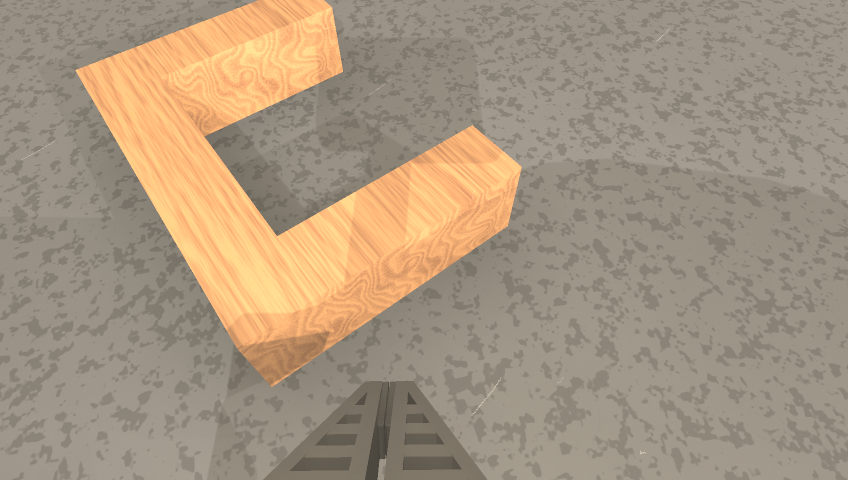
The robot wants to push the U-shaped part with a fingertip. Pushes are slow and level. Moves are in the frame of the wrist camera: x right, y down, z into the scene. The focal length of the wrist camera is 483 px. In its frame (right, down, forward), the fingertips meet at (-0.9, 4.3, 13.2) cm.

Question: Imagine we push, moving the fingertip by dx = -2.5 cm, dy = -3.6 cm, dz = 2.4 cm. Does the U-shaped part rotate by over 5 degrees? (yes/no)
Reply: no

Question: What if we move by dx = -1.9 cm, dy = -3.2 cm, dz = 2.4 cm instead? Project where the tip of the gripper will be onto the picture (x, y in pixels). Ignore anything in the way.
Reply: (335, 274)

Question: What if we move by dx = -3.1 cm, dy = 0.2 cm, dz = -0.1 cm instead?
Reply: (273, 407)

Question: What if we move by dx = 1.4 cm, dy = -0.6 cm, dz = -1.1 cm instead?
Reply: (442, 388)

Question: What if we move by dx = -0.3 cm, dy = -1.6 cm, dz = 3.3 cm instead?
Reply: (387, 318)

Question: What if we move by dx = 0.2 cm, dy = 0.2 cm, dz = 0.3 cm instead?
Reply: (397, 400)

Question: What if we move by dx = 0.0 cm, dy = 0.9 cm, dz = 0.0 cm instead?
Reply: (389, 431)
